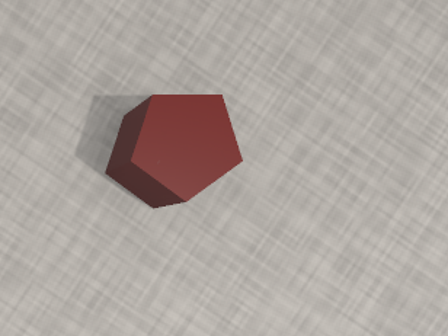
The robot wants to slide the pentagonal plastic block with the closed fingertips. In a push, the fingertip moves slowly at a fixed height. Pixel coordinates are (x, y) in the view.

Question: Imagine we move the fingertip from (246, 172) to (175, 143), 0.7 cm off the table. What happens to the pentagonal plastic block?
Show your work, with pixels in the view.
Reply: In the view, it goes mostly left.
The center of mass is at (169, 150). Projected to the push's height, it's at (158, 155).
The push's line passes above the center of mass.
Pushing left, above the center of mass, turns it counterclockwise.
Answer: It slides, and turns counterclockwise by about 10° (seen from above).
